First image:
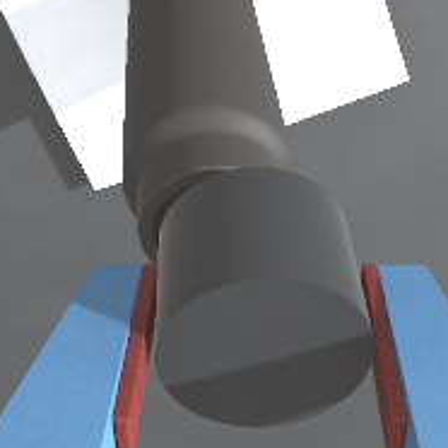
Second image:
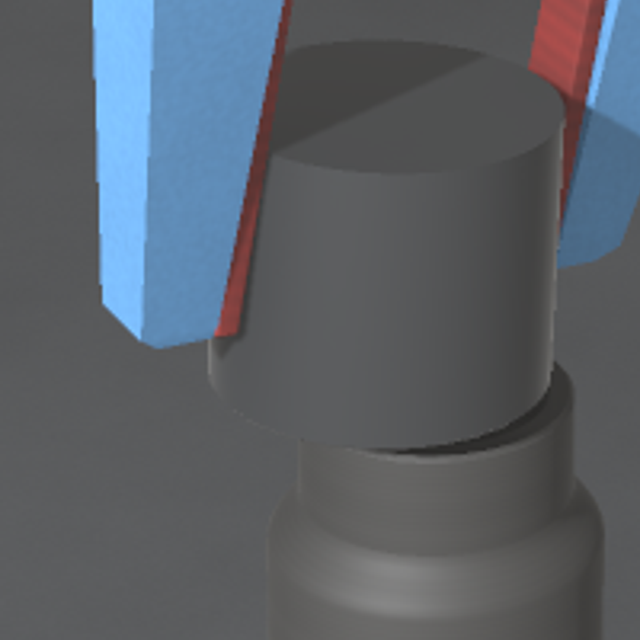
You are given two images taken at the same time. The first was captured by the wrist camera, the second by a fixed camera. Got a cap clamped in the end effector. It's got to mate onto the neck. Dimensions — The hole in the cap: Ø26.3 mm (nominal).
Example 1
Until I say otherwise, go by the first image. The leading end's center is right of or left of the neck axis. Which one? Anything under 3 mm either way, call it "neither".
Right
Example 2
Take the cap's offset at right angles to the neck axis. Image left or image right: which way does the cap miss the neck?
Image right
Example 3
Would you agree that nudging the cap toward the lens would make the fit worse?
No
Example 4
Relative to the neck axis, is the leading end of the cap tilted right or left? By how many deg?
2 degrees right
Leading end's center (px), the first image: (253, 243)
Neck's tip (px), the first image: (214, 230)
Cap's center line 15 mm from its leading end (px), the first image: (260, 308)
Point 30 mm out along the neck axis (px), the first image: (231, 367)
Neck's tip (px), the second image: (436, 390)
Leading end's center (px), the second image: (380, 371)
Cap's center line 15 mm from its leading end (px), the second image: (386, 214)
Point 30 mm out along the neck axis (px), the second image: (437, 79)
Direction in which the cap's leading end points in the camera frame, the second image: [-0.09, 0.94, 0.34]
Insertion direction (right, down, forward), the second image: [-0.06, 0.93, 0.37]
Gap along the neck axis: 3.6 mm
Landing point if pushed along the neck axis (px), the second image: (381, 408)
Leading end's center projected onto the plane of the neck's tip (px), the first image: (251, 228)
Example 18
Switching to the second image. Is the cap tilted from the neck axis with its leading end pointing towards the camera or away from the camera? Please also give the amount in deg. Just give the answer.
1 degree towards
